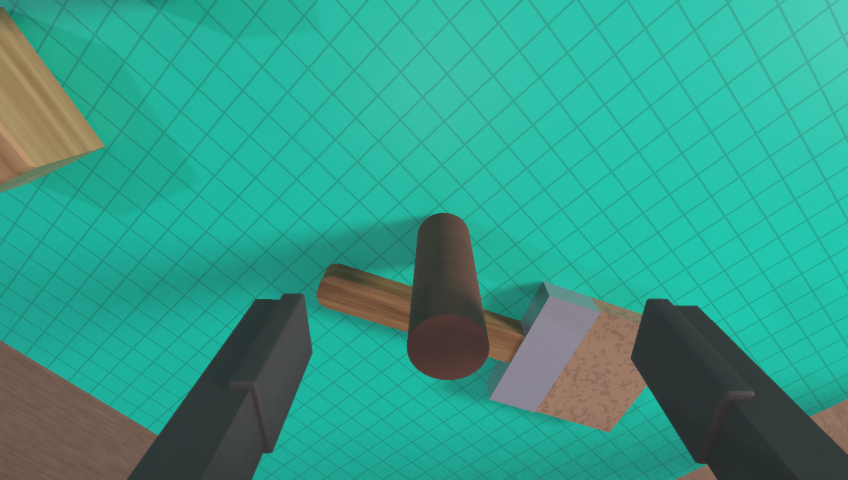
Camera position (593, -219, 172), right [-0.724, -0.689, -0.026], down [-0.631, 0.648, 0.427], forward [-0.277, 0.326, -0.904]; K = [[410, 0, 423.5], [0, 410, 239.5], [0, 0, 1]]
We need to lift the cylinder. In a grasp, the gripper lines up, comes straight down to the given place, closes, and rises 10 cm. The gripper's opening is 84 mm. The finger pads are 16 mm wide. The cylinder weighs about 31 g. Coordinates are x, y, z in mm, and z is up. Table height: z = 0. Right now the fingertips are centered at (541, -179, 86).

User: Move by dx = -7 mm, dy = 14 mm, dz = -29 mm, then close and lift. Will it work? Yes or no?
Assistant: Yes
